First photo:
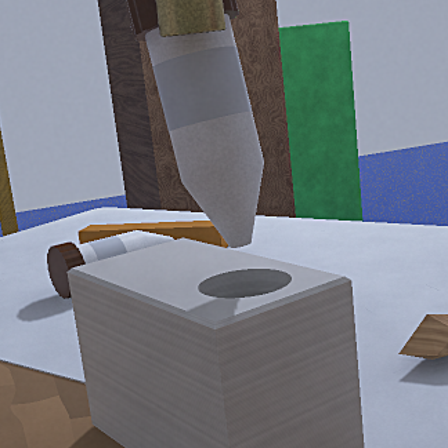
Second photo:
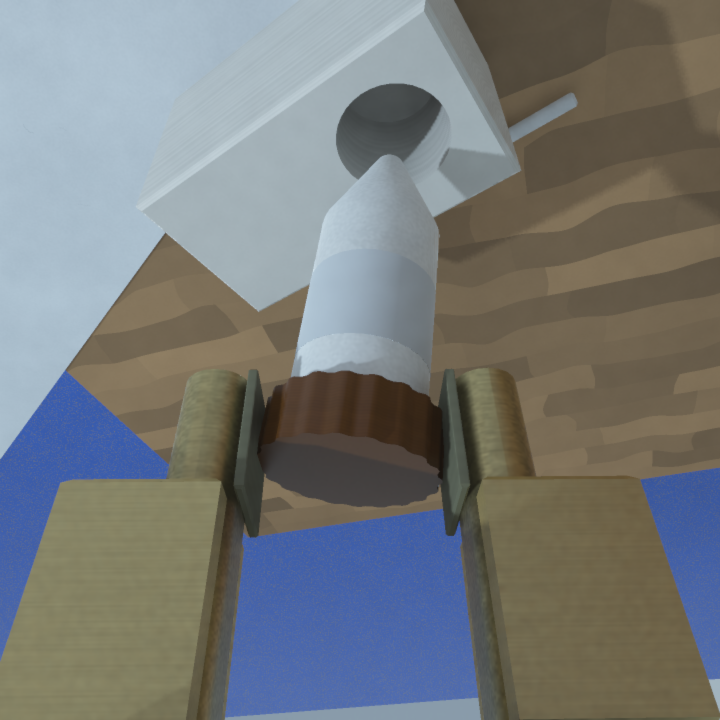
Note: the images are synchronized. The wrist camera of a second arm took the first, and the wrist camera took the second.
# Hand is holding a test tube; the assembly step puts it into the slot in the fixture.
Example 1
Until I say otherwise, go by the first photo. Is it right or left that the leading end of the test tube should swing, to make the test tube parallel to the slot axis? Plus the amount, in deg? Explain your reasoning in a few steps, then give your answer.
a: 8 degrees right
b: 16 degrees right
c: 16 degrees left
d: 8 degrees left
Leading end at [241, 245]
50 mm back along its center line: [197, 67]
If it were straight, that would be at [220, 62]
The difference has a component of 24.7 px left
At about 3.76 px/mm, that's 24.7 / 3.76 = 6.6 mm
Its back end leans asin(6.6 / 50) = 8° that way, so its leading end points right
Final answer: d
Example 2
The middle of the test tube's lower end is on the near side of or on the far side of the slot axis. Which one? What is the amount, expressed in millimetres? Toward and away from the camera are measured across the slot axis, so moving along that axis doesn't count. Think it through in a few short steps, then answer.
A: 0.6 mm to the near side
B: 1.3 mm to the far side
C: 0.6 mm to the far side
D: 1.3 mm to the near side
The first photo: leading end at [241, 245], slot at [244, 282]
The second photo: leading end at [389, 165], slot at [393, 140]
Let g be the gap along the axis, d the offset away from the first photo's camera, and s the offset to the right in the first photo
s ≈ 0.1 mm
In the first photo it looks 10.3 mm out along the axis: 0.96 g + 0.29 d = 10.3
In the second photo it looks -1.3 mm across the axis (right is positive): -0.99 d + 0.14 s = -1.3
Solving: g = 10.3 mm, d = 1.3 mm
Final answer: B
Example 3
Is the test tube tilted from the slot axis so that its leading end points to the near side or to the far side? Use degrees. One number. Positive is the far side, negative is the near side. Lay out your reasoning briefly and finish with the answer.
If it were straight, the test tube would be seen about 76° from end-on
It's seen about 83° from end-on
Its back end leans 83 - 76 = 7° to the far side, so its leading end points to the near side
Final answer: -7
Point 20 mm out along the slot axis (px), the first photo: [237, 212]
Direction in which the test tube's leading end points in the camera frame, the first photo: [0.24, 0.97, 0.10]
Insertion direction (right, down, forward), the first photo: [0.11, 0.97, 0.23]
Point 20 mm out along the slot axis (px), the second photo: [398, 192]
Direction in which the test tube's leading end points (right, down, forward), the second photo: [0.12, -0.84, 0.53]
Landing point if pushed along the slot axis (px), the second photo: [388, 139]
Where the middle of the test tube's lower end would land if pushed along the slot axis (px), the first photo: [244, 281]
